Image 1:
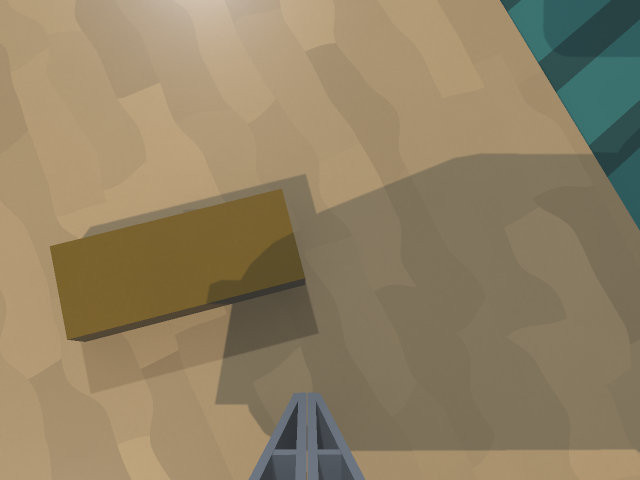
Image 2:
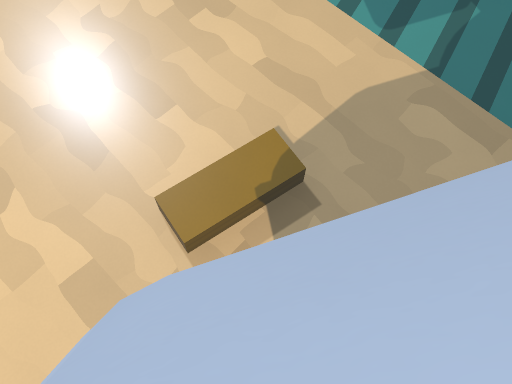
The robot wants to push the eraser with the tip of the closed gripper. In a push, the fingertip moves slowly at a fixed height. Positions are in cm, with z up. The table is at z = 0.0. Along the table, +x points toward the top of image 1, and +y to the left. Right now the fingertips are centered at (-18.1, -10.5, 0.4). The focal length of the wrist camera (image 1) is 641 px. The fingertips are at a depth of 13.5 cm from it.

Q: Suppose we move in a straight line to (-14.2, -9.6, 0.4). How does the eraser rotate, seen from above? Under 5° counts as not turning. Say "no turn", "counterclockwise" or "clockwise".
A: counterclockwise
